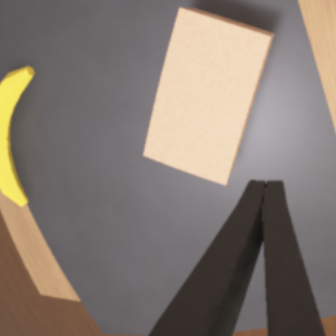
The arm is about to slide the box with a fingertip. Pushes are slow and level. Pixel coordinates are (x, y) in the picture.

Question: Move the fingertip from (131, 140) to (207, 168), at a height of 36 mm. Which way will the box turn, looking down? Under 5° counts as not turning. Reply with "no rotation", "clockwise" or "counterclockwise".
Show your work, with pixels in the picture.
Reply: In the picture, it goes mostly right.
The center of mass is at (207, 94). Projected to the push's height, it's at (204, 98).
The push's line passes below the center of mass.
Pushing right, below the center of mass, turns it counterclockwise.
Answer: counterclockwise
